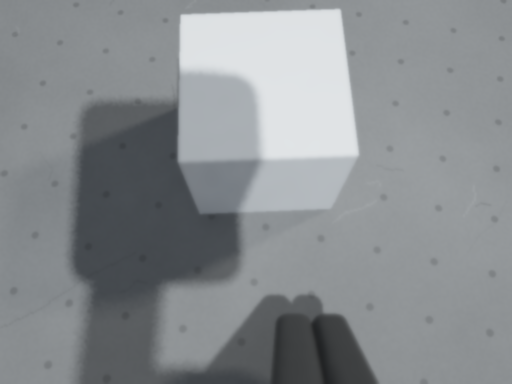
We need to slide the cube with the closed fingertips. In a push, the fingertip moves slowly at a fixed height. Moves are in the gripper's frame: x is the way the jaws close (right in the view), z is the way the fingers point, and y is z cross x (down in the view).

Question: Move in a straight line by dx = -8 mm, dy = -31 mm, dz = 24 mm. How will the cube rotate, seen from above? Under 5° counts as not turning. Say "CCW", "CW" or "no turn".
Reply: no turn
